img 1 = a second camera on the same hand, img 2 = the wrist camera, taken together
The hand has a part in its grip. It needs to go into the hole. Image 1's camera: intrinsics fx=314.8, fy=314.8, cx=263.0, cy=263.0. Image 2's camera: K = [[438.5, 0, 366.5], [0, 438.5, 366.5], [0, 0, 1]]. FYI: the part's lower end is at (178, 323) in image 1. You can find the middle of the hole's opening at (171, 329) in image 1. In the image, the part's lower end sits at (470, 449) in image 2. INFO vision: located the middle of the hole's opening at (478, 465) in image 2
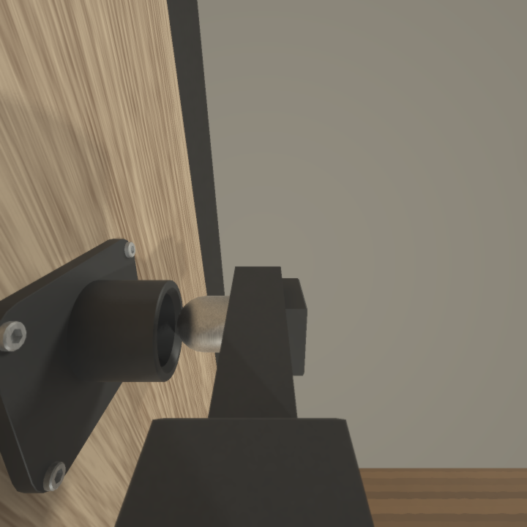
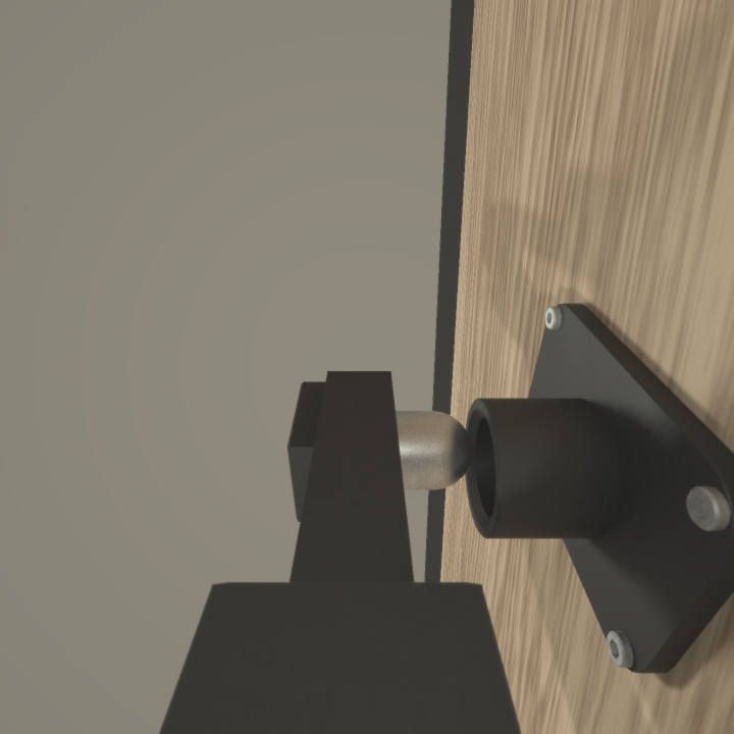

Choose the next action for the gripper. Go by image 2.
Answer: Shift the part 0.004 m down in the image and 0.003 m closer to the camera. Then guide it straight in.
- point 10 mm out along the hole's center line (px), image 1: (201, 329)
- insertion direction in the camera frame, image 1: [-1.00, 0.00, 0.00]
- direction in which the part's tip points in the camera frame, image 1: [-1.00, 0.00, 0.00]
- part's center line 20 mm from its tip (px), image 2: (389, 449)
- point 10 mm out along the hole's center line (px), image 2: (436, 465)
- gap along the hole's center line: 0.001 m
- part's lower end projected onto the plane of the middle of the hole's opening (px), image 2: (474, 449)
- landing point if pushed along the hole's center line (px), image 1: (175, 323)
